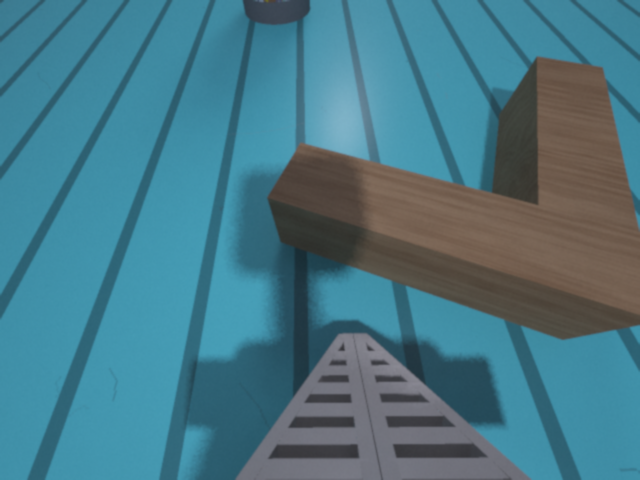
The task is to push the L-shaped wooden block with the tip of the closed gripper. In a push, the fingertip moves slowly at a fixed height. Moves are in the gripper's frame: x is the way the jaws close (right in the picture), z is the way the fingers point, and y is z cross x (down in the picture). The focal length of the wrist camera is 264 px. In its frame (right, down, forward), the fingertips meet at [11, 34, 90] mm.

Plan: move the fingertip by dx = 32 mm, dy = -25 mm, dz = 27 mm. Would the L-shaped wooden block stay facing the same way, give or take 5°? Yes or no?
Yes
